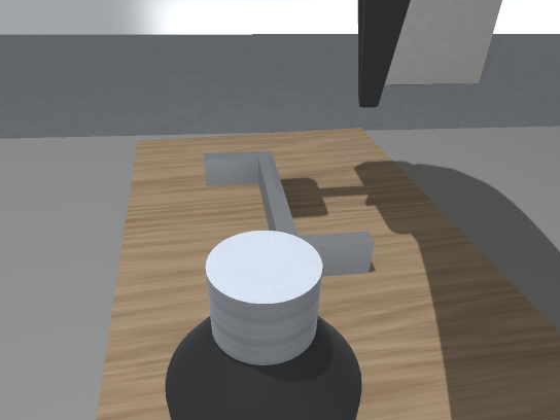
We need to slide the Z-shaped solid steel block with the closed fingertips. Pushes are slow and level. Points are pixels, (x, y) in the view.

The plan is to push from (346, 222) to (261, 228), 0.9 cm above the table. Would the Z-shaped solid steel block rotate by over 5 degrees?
Yes.
